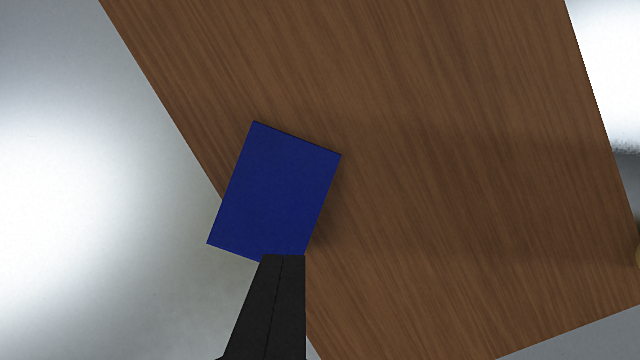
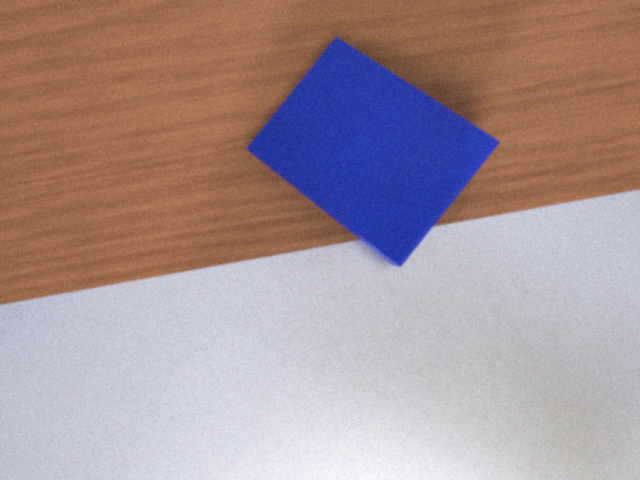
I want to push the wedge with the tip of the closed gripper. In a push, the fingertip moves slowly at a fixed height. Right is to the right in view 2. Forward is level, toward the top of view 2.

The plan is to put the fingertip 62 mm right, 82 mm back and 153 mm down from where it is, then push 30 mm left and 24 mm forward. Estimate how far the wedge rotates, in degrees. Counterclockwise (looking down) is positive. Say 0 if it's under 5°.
-23
